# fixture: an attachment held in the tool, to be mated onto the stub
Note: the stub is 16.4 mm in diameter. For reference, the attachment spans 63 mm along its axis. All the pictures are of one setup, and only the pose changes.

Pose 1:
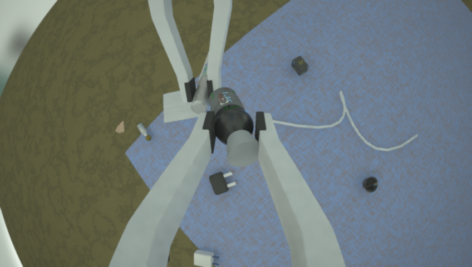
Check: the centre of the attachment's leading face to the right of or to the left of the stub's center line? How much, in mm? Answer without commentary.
right, 19.0 mm
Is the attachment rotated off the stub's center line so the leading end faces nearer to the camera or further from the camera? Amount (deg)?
further, 5°
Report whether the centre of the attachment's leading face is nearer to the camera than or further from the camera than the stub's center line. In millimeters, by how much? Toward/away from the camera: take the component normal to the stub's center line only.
nearer, 20.4 mm
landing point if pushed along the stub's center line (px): (223, 95)

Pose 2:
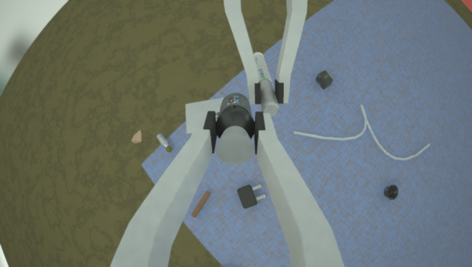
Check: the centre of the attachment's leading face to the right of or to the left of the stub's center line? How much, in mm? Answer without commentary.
left, 30.5 mm
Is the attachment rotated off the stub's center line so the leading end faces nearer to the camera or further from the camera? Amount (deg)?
further, 7°
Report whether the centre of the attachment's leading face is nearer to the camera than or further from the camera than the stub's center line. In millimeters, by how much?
nearer, 10.1 mm
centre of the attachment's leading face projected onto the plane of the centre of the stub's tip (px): (235, 104)

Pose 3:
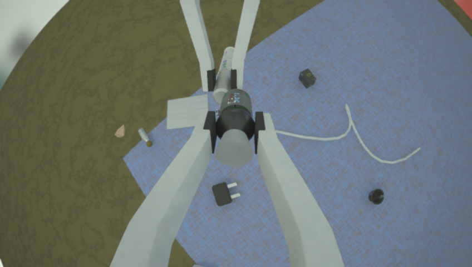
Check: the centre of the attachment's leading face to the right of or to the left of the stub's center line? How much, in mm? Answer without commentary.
right, 13.4 mm
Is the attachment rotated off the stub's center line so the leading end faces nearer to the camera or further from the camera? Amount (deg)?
nearer, 1°
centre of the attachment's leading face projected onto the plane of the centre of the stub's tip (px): (236, 98)
